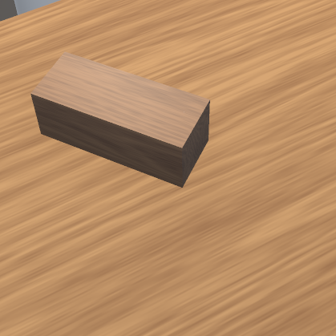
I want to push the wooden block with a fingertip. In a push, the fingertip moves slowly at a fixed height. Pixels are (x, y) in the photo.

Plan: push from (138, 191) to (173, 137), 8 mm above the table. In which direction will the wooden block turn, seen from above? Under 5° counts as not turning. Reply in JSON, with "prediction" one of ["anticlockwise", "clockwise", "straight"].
{"prediction": "anticlockwise"}
